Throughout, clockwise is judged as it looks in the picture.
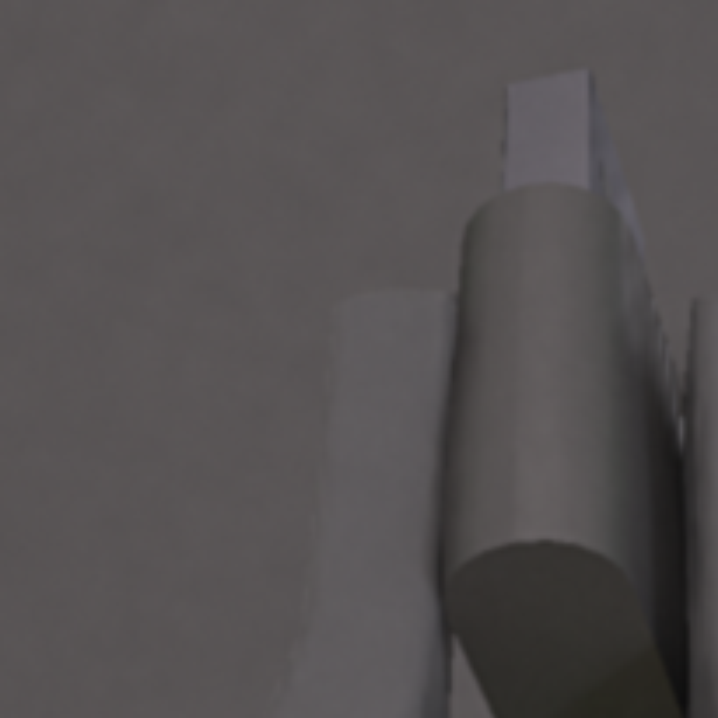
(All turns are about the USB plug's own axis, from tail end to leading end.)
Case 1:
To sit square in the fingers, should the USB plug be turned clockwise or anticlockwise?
clockwise
